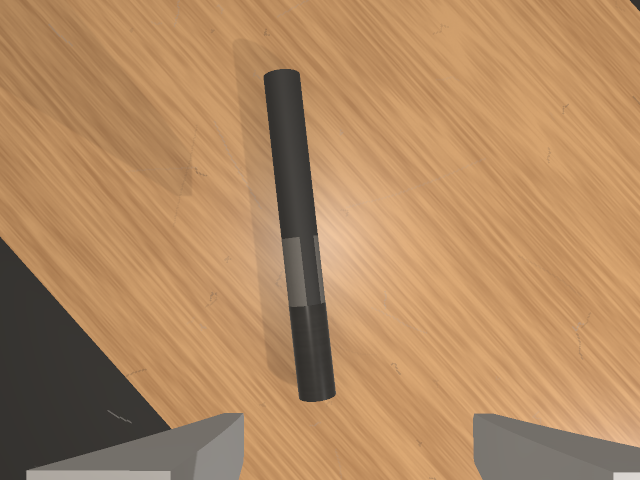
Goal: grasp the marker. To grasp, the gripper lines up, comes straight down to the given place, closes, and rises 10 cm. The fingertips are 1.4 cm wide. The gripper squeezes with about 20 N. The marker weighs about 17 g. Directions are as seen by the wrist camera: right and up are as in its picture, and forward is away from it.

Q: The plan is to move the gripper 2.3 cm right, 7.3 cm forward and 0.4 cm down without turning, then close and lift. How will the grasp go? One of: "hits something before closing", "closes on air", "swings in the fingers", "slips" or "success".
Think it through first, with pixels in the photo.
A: Open fingertips: (323, 376) and (473, 376)
Their height above the table: 0.7 cm
Way in: a finger hits the marker at (316, 395).
Answer: hits something before closing
